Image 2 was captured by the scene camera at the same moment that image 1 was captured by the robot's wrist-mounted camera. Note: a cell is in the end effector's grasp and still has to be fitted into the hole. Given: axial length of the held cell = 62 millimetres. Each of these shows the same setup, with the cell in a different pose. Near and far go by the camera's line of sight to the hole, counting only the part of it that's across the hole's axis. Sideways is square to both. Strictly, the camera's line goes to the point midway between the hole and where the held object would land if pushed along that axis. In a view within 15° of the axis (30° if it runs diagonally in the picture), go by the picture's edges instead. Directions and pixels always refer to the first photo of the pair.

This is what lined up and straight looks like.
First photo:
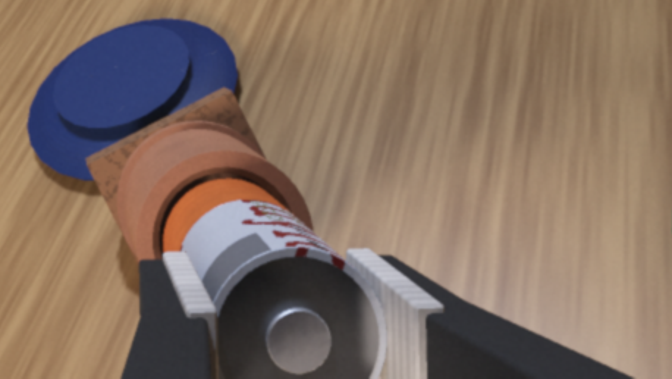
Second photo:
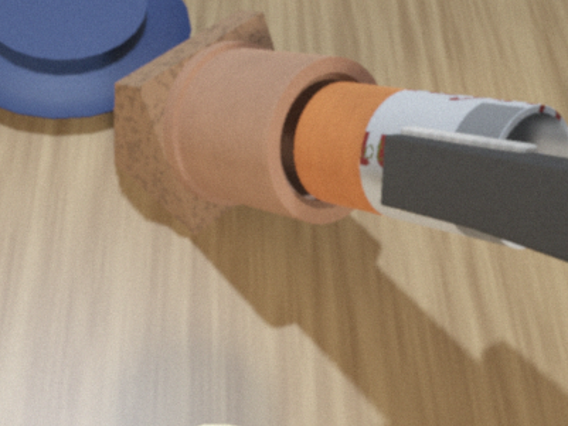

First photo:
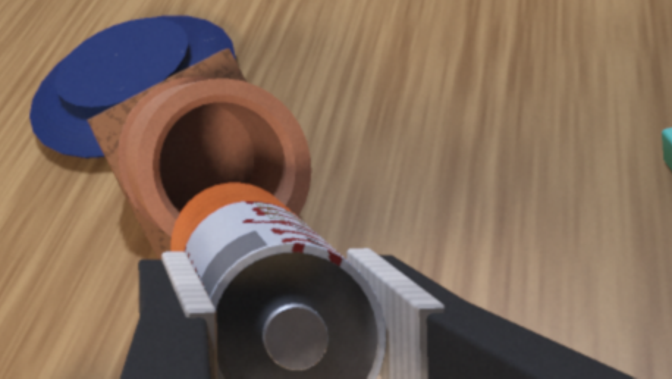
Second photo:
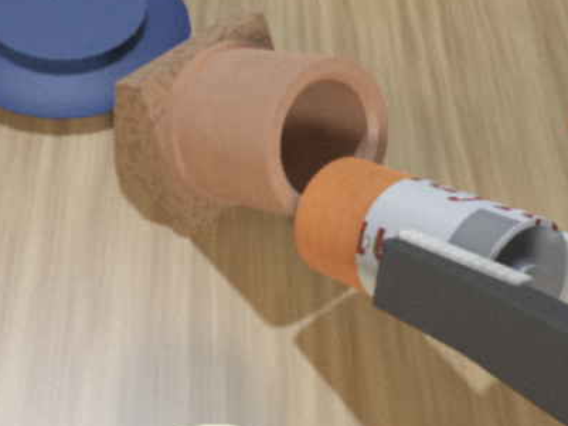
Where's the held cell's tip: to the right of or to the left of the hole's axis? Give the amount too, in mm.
right, 1.5 mm
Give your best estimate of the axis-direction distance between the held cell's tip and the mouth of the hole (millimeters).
4.0 mm

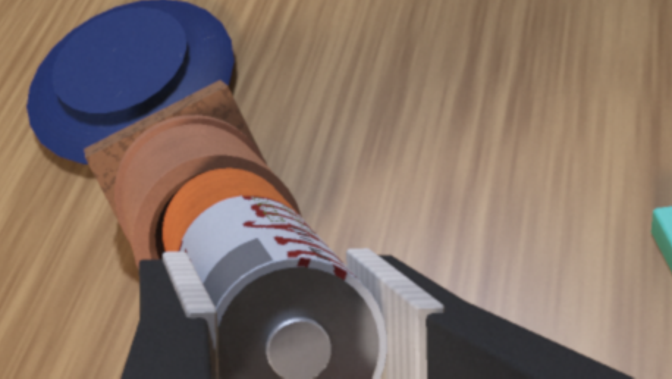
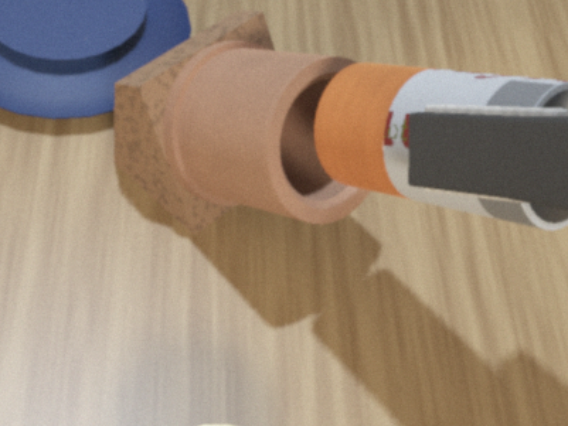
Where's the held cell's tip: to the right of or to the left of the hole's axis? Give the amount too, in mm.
right, 2.9 mm
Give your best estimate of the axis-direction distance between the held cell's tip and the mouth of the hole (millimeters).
9.6 mm

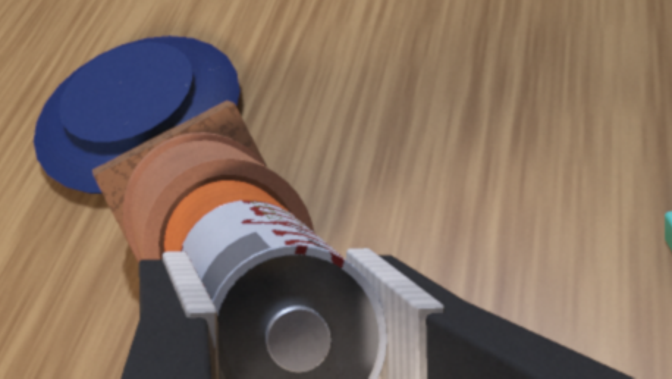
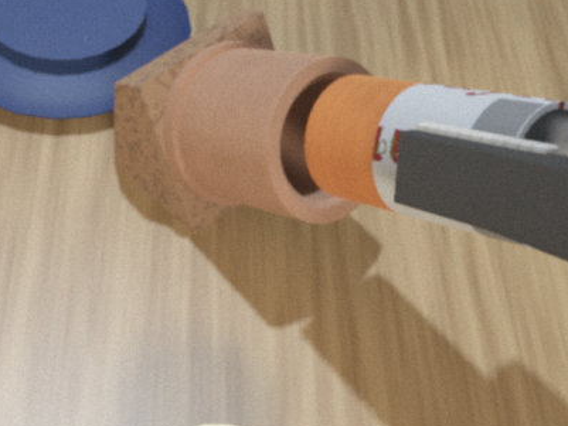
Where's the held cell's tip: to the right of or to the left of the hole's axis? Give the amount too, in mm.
left, 2.0 mm
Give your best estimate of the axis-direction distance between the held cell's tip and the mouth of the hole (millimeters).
8.7 mm

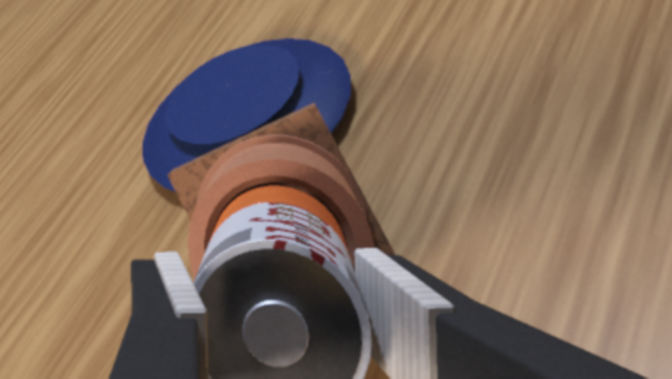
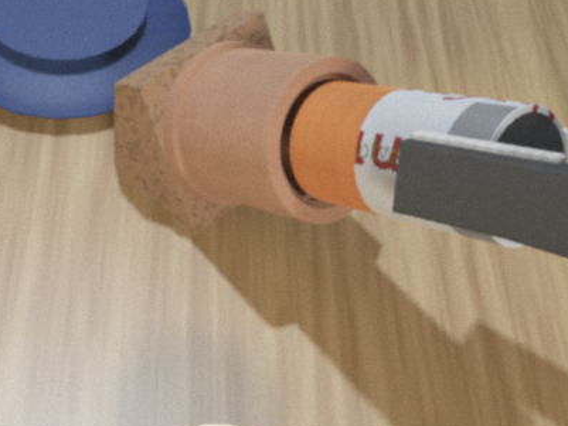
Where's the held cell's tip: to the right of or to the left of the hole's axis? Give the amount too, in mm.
left, 0.1 mm
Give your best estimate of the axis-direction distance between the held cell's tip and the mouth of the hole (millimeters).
1.2 mm

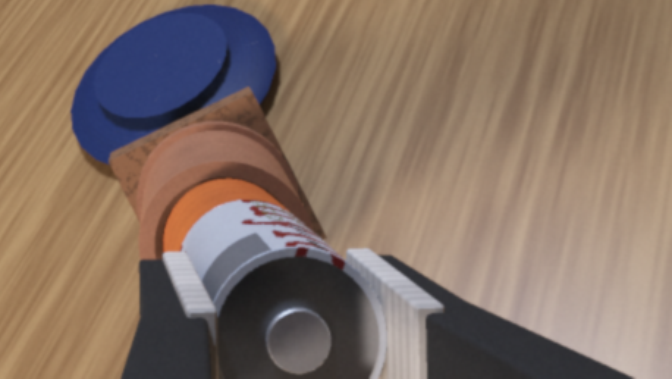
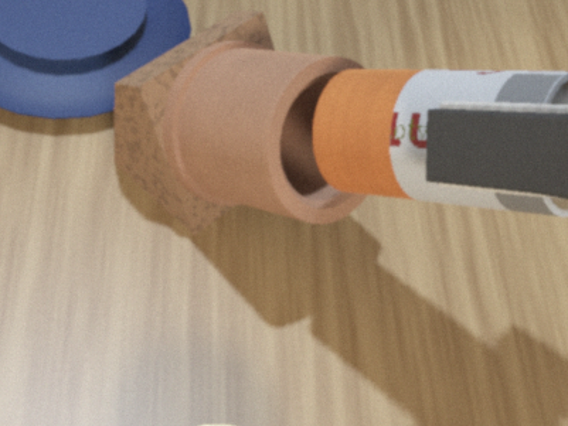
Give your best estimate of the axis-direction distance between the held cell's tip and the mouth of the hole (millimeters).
7.1 mm
